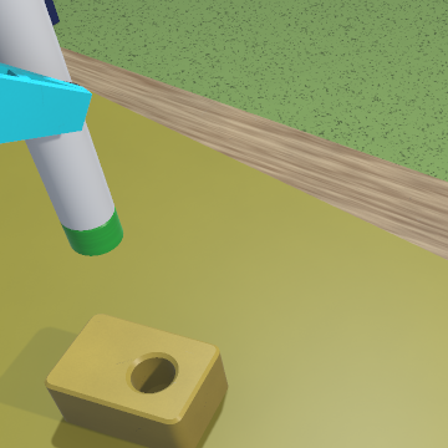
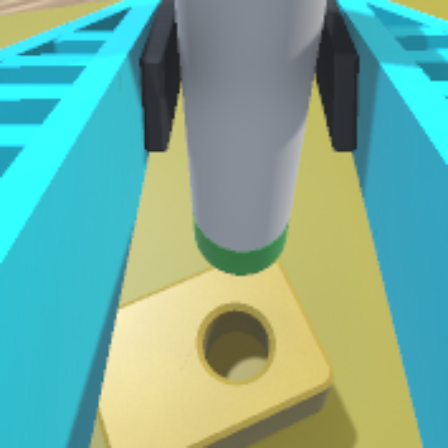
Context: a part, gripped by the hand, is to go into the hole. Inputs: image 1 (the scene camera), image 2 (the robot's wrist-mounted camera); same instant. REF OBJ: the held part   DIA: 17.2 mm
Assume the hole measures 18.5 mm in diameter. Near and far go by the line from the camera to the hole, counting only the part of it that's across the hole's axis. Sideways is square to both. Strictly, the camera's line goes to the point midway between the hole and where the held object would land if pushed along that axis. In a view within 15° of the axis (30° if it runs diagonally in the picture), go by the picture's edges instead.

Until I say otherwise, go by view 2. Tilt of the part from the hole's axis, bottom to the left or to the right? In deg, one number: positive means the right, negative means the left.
-2

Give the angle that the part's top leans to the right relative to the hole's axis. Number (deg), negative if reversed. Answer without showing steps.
2

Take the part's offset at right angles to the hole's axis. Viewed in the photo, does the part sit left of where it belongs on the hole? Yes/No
No

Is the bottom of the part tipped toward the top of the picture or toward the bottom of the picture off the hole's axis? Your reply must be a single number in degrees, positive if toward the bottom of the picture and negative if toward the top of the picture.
-1

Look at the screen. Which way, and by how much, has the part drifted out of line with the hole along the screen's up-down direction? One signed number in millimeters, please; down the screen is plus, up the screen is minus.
+2.6 mm

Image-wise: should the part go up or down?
Up

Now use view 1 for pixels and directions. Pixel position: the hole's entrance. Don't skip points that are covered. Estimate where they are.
(152, 372)

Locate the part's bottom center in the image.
(97, 238)

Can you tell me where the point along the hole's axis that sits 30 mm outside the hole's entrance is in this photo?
(135, 328)

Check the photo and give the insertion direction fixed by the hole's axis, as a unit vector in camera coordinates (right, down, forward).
[-0.04, 0.65, 0.76]

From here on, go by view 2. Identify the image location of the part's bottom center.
(240, 231)

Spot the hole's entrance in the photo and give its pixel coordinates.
(235, 342)

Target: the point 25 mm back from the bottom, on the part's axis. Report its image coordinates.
(242, 172)

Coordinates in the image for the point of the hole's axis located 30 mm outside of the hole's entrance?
(233, 308)

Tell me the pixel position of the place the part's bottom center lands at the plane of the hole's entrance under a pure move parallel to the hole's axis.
(245, 352)

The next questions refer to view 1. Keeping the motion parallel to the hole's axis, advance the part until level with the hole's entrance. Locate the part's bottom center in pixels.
(151, 379)

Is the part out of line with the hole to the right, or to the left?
left
